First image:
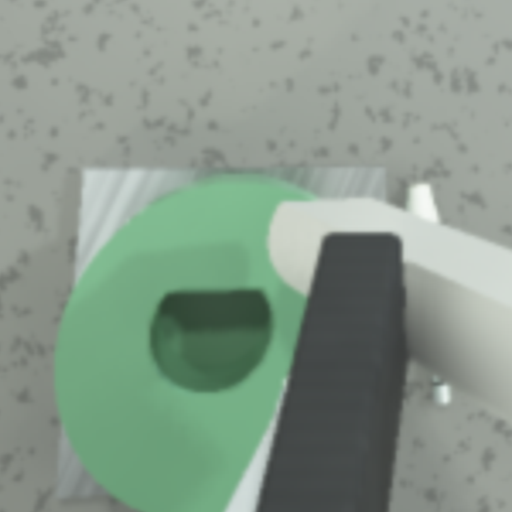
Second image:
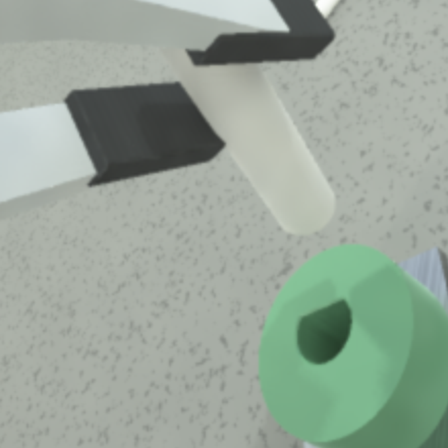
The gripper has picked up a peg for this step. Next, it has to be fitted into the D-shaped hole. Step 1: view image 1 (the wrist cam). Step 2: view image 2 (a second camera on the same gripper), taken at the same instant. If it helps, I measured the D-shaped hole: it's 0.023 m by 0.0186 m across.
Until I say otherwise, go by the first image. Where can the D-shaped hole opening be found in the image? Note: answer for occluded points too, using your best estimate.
(211, 330)
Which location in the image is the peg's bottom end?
(322, 232)
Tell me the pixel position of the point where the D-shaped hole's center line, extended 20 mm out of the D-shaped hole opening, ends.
(207, 352)
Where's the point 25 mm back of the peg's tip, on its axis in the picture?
(380, 260)
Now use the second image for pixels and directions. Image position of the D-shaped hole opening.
(322, 327)
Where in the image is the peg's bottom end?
(306, 208)
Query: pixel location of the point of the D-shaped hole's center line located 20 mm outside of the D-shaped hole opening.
(285, 303)
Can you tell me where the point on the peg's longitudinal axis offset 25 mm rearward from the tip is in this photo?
(279, 166)
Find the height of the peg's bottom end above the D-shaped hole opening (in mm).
31.0
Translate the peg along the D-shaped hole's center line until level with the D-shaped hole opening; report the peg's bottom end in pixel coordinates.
(361, 250)
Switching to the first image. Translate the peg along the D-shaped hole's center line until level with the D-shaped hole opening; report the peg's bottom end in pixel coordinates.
(314, 215)
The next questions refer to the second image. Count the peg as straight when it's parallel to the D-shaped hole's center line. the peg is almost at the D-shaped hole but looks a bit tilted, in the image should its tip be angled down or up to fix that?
its tip should be angled up.
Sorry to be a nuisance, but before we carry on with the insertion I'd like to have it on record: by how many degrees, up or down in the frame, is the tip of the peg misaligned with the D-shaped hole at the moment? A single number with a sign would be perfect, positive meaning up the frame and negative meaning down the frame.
-10.5°
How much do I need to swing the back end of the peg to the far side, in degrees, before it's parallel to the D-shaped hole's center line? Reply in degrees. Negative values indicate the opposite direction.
15.5
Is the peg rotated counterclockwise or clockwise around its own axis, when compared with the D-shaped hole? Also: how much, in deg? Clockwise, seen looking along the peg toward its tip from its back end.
0.1° counterclockwise
